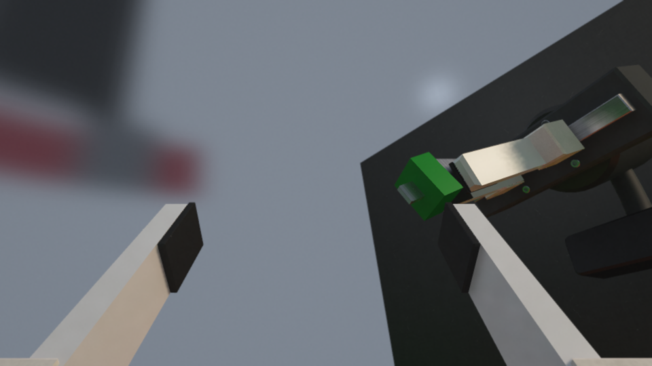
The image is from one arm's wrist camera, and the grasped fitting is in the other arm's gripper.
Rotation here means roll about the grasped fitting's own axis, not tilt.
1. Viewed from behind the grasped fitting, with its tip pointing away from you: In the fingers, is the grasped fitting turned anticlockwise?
no
